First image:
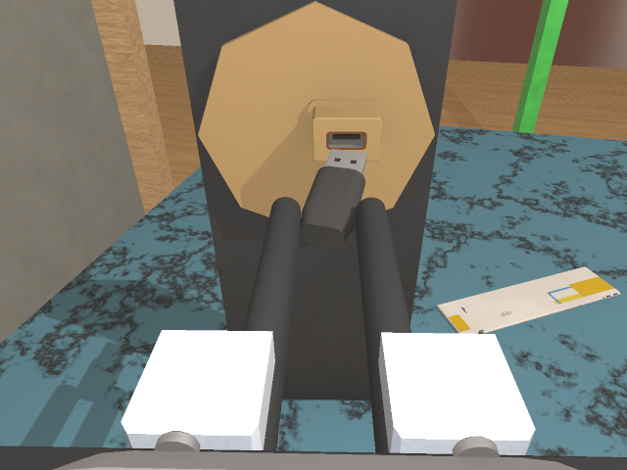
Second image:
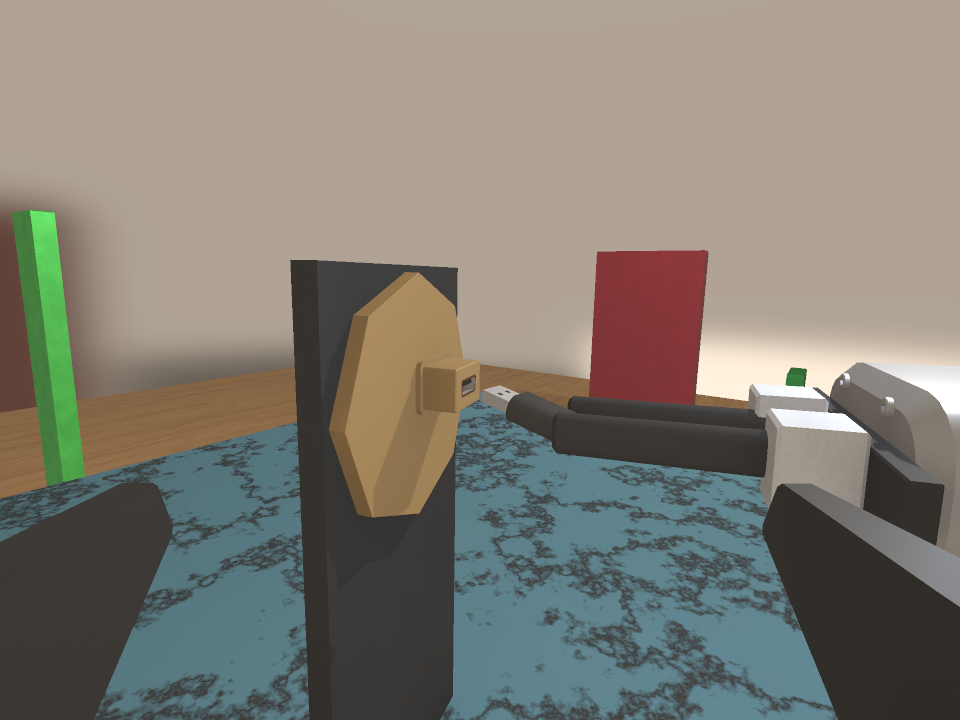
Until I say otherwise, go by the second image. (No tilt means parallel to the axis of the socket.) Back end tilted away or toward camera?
toward
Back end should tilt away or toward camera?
away
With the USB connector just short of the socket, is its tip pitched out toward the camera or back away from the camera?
Back away from the camera
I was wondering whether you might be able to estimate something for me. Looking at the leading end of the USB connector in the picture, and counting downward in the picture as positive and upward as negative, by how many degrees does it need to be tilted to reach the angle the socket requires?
+16°
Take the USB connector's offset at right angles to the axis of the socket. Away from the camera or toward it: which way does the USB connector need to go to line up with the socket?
toward
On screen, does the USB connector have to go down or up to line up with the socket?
Up
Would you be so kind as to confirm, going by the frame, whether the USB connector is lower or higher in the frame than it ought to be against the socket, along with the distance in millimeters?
Lower, 2 mm
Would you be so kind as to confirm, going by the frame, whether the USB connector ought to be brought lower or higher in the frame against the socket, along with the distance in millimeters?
Higher, 2 mm
